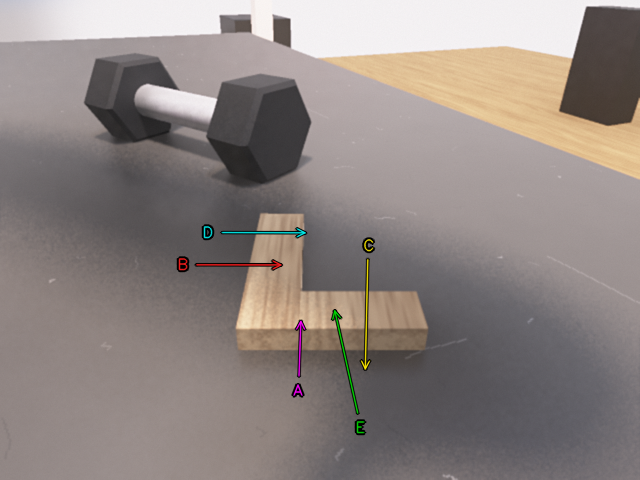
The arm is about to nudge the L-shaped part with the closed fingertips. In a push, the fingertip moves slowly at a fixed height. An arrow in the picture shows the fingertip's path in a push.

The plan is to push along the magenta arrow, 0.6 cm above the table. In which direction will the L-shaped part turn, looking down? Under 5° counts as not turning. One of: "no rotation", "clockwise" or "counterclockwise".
no rotation
